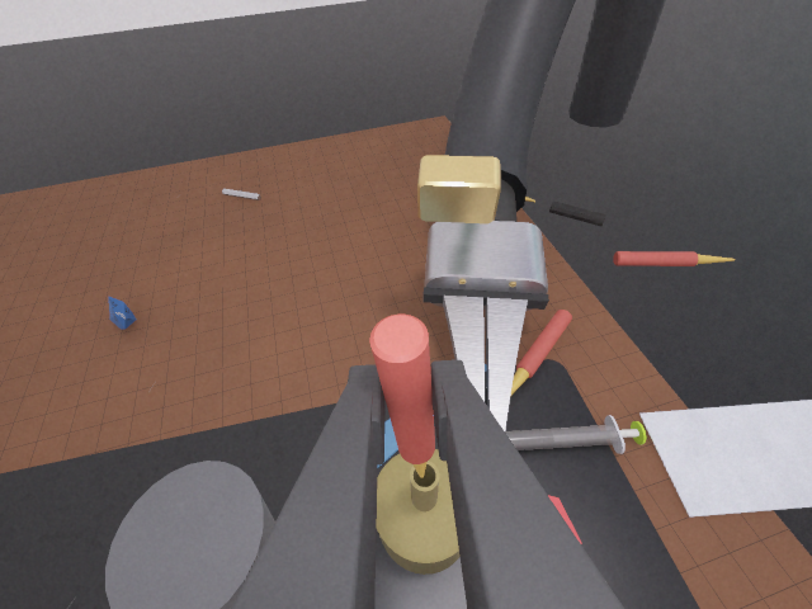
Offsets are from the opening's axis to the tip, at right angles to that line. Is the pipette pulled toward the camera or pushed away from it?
pulled
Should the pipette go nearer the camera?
No
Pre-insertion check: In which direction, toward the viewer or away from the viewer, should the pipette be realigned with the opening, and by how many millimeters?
Away from the viewer, 3.3 mm
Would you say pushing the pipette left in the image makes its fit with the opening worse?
Yes
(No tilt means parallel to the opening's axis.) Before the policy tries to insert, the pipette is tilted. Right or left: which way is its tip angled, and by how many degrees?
Right, 3 degrees
